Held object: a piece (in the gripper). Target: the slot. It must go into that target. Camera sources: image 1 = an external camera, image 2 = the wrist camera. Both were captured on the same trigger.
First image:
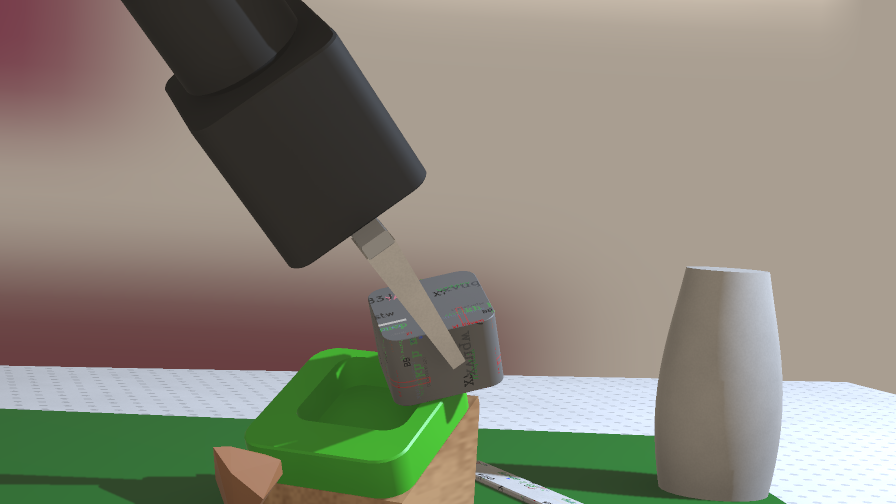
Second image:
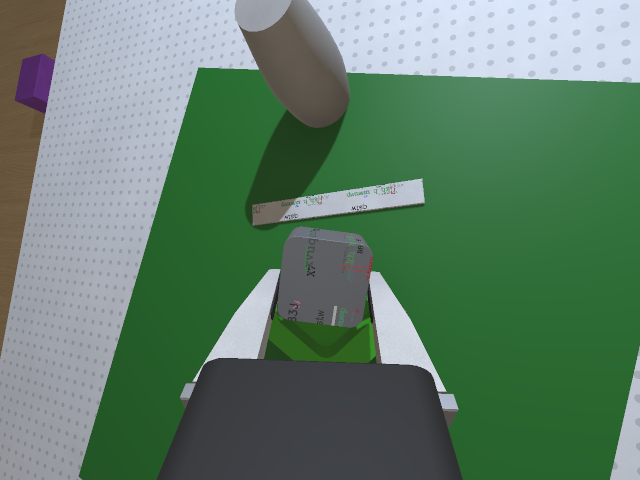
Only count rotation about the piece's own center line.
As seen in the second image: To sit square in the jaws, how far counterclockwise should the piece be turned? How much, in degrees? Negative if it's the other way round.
7

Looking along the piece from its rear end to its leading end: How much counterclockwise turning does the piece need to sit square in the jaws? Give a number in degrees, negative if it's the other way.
7

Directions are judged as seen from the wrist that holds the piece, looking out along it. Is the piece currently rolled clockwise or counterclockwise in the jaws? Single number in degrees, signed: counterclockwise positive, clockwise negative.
-7
